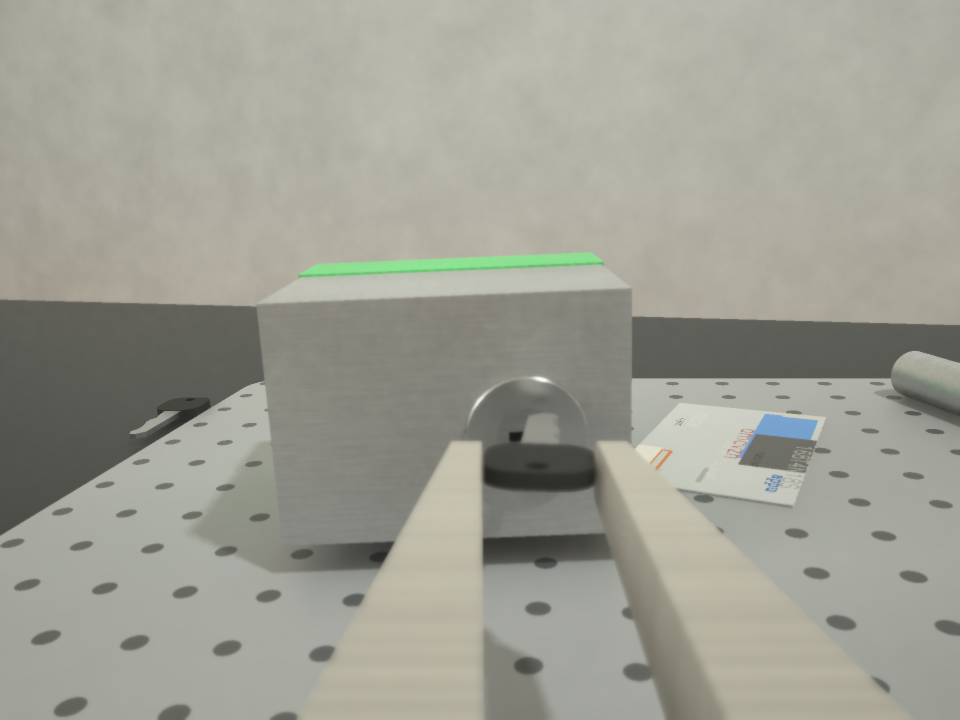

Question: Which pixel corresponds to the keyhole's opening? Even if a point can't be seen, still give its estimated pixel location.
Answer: (526, 436)

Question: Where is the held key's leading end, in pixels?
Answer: (547, 418)

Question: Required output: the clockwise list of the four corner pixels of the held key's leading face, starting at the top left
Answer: (541, 413), (552, 413), (552, 422), (541, 422)

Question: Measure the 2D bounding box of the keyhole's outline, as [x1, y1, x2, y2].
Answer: [508, 430, 544, 442]

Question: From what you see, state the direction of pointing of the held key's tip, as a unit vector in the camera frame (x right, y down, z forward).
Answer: [0.12, -0.14, 0.98]

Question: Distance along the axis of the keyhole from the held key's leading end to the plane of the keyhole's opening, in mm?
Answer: 7.8 mm

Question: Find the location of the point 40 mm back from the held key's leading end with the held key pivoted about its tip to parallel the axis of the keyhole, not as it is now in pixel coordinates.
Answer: (566, 489)

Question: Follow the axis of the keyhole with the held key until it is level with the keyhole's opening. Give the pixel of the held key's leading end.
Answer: (544, 407)

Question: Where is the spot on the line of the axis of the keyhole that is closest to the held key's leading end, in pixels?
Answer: (528, 447)

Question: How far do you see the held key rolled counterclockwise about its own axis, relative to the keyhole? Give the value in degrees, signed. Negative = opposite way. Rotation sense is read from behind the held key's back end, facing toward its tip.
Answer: -2

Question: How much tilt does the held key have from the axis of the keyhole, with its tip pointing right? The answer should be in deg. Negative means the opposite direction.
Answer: 6

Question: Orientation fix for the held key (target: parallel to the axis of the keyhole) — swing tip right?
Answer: No

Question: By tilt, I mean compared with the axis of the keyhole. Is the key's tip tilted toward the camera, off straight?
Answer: No.

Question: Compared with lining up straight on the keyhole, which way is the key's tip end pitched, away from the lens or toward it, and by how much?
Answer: Away from the lens, 7°

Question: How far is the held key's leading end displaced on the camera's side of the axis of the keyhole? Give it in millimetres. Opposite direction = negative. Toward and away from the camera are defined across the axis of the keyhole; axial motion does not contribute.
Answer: 5.9

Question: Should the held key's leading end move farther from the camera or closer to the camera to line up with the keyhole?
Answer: Farther
